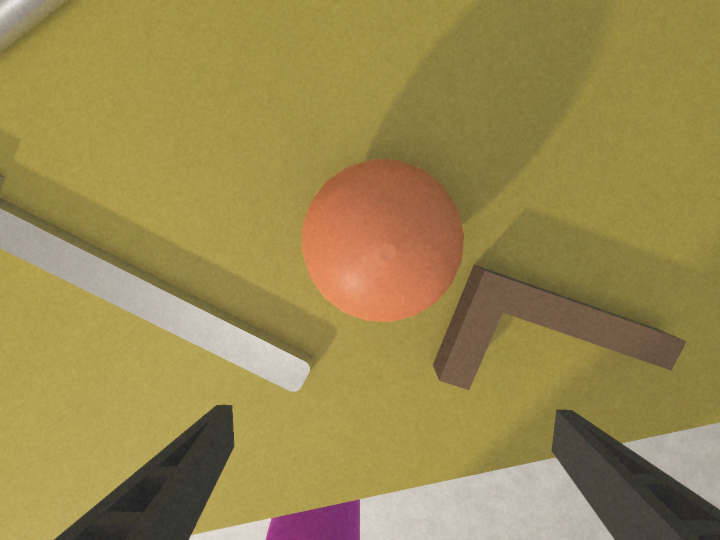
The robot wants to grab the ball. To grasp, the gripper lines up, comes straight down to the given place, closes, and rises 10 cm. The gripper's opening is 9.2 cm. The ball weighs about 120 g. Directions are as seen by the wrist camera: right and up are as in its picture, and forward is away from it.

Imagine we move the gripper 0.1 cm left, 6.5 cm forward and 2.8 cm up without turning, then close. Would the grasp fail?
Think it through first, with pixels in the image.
Open fingertips: [278, 307] and [480, 309]
Their height above the table: 4.1 cm
Way in: clear.
The fingers overlap it by 2.2 cm from their tips.
They meet a corner or a slope.
That's too steep for friction to hold.
Answer: Yes

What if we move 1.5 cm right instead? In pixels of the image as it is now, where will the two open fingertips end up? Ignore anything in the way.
[285, 425] and [606, 430]

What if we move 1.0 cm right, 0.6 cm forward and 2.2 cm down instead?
[271, 490] and [575, 495]
